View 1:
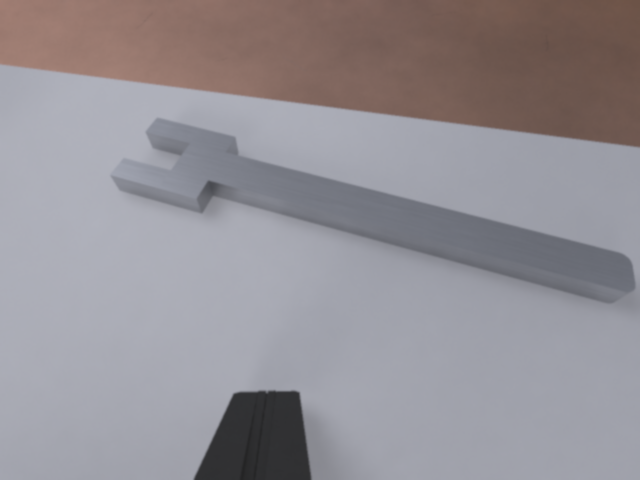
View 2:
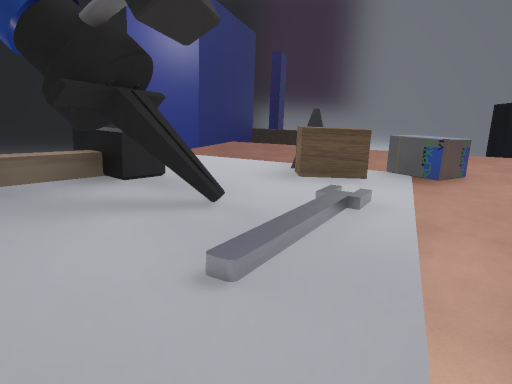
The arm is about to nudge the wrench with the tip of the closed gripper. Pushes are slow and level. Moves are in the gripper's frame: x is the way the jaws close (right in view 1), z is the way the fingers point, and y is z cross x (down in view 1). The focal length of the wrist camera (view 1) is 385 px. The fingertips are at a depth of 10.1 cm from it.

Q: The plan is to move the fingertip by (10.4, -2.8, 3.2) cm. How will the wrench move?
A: It slides, and turns counterclockwise by about 10° (seen from above).

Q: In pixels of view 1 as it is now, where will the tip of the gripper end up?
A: (588, 255)

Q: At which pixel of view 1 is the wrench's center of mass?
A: (338, 205)

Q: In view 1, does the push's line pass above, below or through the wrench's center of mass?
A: Below it
